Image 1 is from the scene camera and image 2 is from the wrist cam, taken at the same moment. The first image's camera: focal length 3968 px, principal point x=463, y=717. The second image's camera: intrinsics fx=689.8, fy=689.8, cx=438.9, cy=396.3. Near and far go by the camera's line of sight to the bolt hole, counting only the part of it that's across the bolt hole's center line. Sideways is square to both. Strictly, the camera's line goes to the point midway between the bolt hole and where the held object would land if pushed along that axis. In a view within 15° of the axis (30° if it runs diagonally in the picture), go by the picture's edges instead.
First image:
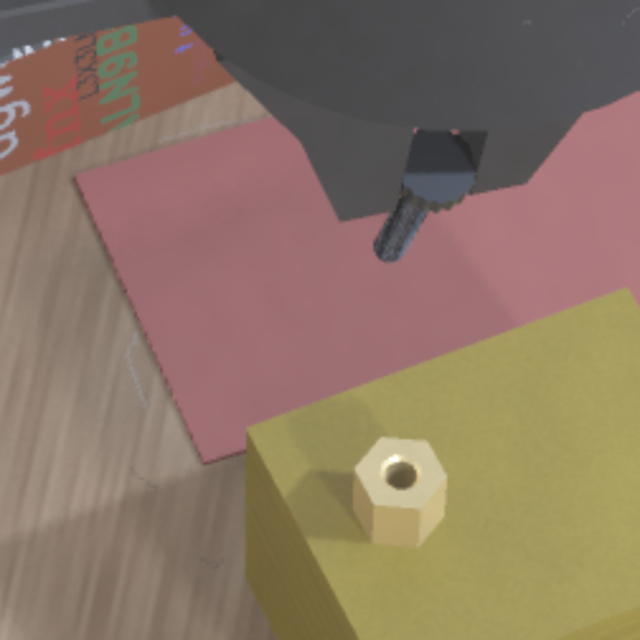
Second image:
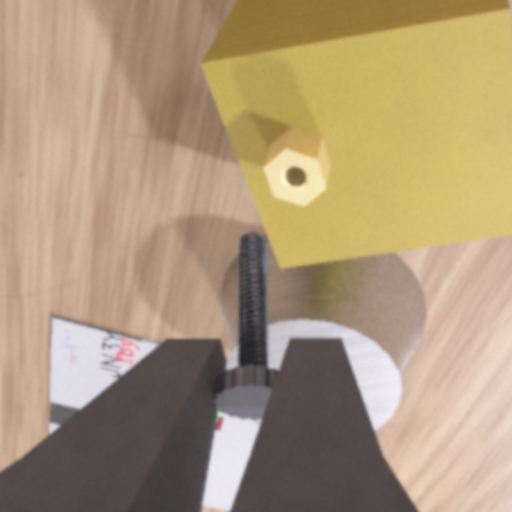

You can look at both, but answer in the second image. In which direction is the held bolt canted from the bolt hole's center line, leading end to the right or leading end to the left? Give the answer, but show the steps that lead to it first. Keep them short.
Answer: Leading end at x=253, y=240
20 mm back along its center line: x=253, y=358
If it were straight, that would be at x=226, y=330
The difference has a component of 33.4 px to the right
At about 8.17 px/mm, that's 33.4 / 8.17 = 4.1 mm
Its tail end leans asin(4.1 / 20) = 12° that way, so its leading end points to the left
Final answer: left
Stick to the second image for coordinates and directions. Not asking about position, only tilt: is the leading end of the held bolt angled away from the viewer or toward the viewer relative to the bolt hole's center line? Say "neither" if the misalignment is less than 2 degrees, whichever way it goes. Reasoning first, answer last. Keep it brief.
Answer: Leading end at x=253, y=240
20 mm back along its center line: x=253, y=358
If it were straight, that would be at x=226, y=330
The difference has a component of 25.3 px away from the viewer
At about 5.65 px/mm, that's 25.3 / 5.65 = 4.5 mm
Its tail end leans asin(4.5 / 20) = 13° that way, so its leading end points toward the viewer
Final answer: toward
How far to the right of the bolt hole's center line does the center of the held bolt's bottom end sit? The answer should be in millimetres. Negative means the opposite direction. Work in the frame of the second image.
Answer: -3.7
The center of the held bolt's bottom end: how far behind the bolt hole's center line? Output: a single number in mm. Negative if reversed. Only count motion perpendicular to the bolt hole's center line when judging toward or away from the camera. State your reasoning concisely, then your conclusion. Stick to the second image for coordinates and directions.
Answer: The second image: leading end at x=253, y=240, bolt hole at x=295, y=178
The first image: leading end at x=388, y=248, bolt hole at x=400, y=472
Let g be the gap along the axis, d the offset away from the second image's camera, and s the offset to the right in the second image
s ≈ -3.7 mm
In the second image it looks 10.1 mm out along the axis: 0.5 g + 0.87 d + 0.02 s = 10.1
In the first image it looks 26.9 mm out along the axis: 0.55 g - 0.84 d - 0.05 s = 26.9
Solving: g = 35.4 mm, d = -8.6 mm
Final answer: -8.6
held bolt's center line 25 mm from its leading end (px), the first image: x=434, y=169
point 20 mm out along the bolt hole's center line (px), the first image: x=406, y=384
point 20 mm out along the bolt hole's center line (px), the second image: x=280, y=237
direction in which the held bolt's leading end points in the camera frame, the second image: [-0.12, -0.88, 0.46]
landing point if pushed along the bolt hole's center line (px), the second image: x=287, y=129
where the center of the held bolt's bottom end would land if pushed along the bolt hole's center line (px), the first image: x=379, y=412
